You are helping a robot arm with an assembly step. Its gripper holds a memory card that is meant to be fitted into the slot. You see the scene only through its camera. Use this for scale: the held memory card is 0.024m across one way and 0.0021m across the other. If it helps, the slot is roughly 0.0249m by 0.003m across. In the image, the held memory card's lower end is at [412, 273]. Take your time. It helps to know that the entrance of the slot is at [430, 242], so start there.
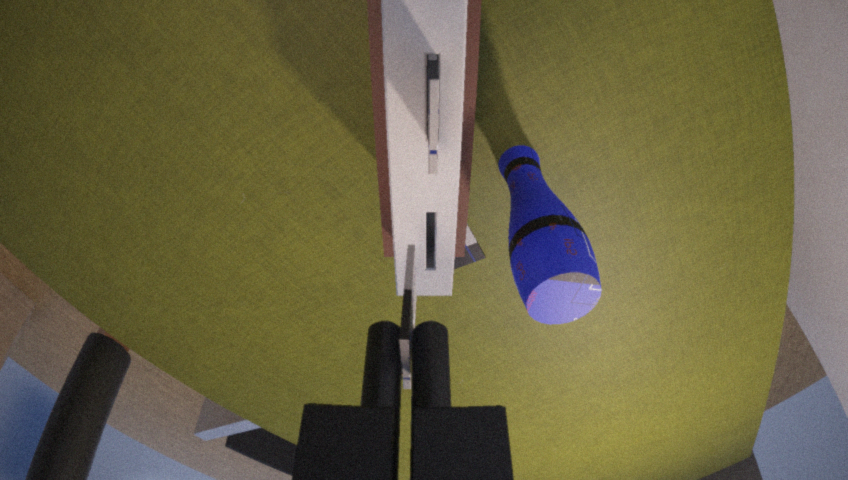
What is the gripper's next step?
Move the memory card 5.7 mm to the right and 3.1 mm away from the viewer. Then push it straight in.
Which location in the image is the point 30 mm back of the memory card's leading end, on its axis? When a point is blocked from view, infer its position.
[406, 360]
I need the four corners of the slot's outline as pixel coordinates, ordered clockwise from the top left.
[426, 212], [435, 212], [434, 269], [425, 269]
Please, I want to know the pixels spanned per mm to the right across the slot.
3.0
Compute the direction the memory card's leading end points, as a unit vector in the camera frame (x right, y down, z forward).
[0.03, -0.67, 0.74]
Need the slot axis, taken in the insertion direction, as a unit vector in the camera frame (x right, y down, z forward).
[0.00, -0.65, 0.76]
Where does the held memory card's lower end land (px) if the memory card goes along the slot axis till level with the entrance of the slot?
[413, 235]
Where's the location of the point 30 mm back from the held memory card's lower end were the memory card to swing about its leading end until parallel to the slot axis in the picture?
[410, 358]
